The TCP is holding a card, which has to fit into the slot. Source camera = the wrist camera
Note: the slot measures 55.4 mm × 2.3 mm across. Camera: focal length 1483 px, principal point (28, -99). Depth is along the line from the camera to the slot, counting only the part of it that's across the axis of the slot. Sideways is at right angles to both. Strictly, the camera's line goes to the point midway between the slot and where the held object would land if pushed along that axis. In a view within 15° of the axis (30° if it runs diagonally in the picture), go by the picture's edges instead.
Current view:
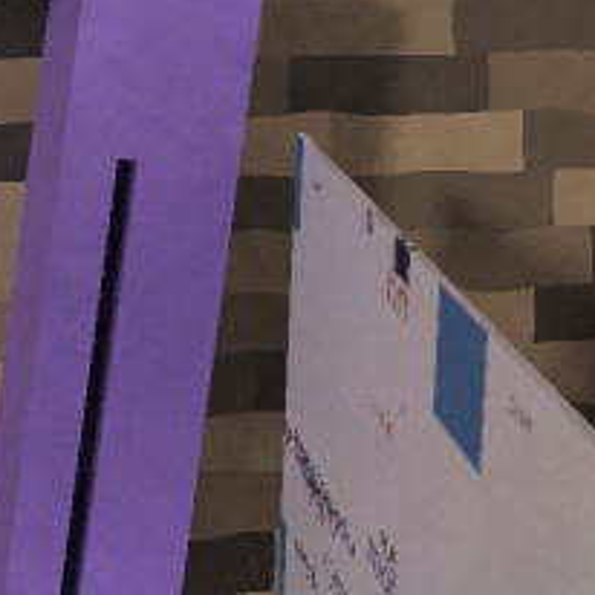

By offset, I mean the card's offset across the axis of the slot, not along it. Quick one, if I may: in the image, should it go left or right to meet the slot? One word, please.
left

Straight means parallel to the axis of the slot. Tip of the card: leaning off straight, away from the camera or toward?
Toward

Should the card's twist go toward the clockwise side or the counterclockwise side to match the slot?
clockwise
